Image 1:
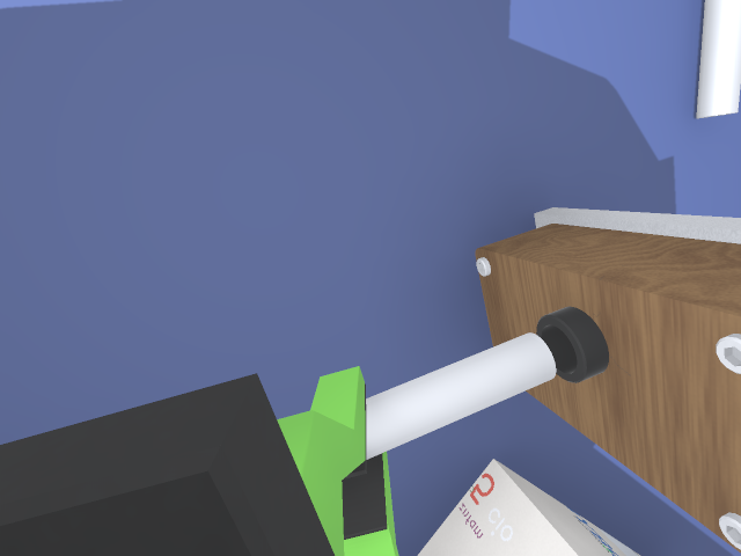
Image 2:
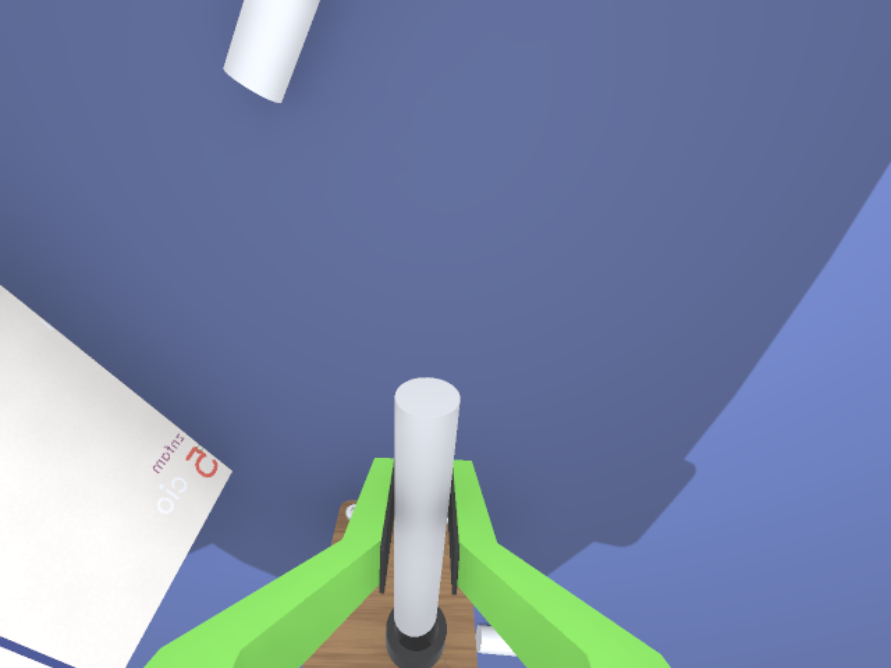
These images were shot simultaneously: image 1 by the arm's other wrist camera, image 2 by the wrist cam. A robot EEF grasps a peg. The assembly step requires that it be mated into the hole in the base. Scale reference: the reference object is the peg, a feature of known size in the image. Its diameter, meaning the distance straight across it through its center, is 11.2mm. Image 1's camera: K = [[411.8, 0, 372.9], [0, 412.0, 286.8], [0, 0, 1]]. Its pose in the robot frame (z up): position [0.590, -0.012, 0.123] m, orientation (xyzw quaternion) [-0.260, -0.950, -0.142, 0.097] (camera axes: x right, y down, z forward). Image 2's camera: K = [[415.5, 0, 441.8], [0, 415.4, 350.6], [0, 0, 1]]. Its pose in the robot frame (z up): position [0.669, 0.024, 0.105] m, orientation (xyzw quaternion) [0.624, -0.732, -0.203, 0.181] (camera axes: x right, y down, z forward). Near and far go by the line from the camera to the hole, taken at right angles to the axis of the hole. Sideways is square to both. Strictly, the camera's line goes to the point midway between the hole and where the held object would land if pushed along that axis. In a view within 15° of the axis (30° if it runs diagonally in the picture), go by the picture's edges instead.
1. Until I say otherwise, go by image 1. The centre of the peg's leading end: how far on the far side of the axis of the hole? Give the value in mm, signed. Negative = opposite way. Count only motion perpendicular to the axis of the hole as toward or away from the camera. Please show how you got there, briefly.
Image 1: tip at [539, 355], hole at [558, 349]
Image 2: tip at [415, 613], hole at [416, 626]
Let g be the gap along the axis, d the offset away from image 1's camera, and s the offset downward in image 1
s ≈ -0.2 mm
In image 1 it looks 4.3 mm out along the axis: 0.87 g + 0.5 d = 4.3
In image 2 it looks -0.7 mm across the axis (right is positive): -0.61 d - 0.79 s = -0.7
Solving: g = 4.1 mm, d = 1.4 mm
Answer: 1.4

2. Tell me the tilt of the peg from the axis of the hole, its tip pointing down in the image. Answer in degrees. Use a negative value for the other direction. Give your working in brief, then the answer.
Tip at [539, 355]
30 mm back along its center line: [418, 406]
If it were straight, that would be at [418, 404]
The difference has a component of 2.2 px down in the image
At about 4.91 px/mm, that's 2.2 / 4.91 = 0.4 mm
Its rear end leans asin(0.4 / 30) = 1° that way, so its tip points up in the image
Answer: -1

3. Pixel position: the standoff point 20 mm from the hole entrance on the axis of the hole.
[479, 380]

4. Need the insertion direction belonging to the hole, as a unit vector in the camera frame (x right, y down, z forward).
[0.93, -0.31, 0.18]

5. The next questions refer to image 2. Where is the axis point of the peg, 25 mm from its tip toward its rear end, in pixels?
[418, 556]

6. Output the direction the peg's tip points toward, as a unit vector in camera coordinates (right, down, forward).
[-0.06, 0.85, 0.52]

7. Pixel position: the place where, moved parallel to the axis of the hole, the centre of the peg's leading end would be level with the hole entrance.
[414, 621]

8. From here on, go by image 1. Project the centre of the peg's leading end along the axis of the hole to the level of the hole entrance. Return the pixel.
[554, 349]

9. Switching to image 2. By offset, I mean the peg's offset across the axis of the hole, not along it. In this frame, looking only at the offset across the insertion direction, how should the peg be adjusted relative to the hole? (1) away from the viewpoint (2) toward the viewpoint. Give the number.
2

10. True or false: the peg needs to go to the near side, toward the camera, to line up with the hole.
True

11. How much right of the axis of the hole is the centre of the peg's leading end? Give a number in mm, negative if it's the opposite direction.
-0.7

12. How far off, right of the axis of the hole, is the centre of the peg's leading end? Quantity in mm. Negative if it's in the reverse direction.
-0.7
